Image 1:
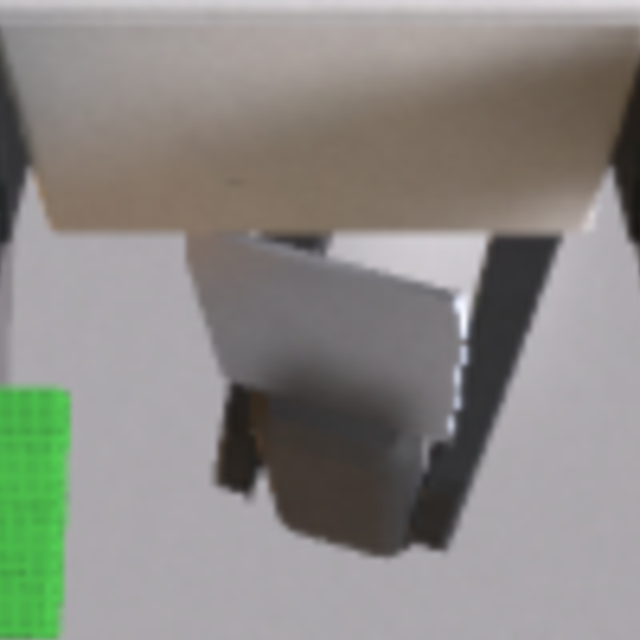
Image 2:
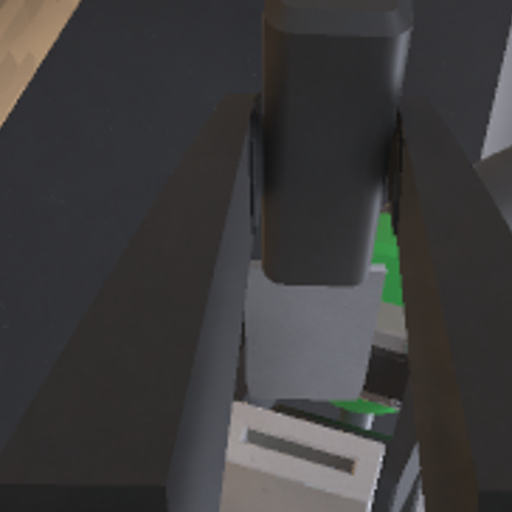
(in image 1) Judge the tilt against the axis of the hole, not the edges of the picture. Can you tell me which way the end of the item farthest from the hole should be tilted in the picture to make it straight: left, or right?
Left
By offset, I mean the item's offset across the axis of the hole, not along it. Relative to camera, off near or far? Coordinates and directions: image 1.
Near
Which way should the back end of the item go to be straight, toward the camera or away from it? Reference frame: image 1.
Toward the camera, by 5°.
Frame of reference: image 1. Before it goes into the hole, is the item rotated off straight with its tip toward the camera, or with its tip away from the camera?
It's rotated with its tip toward the camera.
